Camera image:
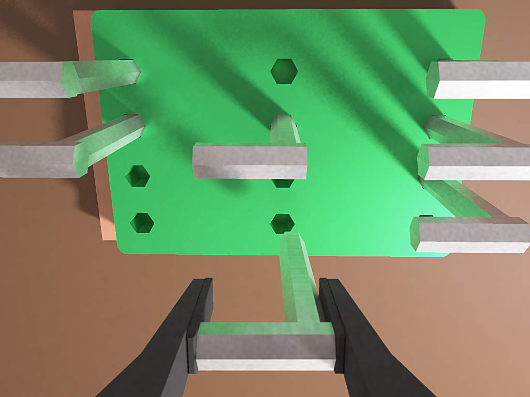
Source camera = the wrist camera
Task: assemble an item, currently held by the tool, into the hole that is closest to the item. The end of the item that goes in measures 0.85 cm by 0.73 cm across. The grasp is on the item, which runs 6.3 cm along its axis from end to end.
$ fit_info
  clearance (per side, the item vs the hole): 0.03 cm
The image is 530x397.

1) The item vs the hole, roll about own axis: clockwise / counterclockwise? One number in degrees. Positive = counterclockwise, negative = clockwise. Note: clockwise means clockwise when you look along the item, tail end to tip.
0
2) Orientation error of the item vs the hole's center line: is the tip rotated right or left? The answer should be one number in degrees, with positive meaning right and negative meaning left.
-2
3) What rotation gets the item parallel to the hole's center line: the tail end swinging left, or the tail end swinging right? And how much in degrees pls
2 deg left
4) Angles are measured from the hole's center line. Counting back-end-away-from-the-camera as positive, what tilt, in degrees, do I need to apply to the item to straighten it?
5 degrees
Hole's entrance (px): (282, 224)
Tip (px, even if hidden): (291, 242)
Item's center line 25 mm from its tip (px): (296, 273)
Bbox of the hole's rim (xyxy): [270, 213, 294, 234]
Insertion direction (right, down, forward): [0.02, -0.31, 0.95]
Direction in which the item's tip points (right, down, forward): [0.00, -0.21, 0.98]
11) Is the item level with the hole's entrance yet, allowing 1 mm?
No
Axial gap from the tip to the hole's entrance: 16.1 mm
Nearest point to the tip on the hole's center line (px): (283, 242)
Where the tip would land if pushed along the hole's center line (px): (289, 223)
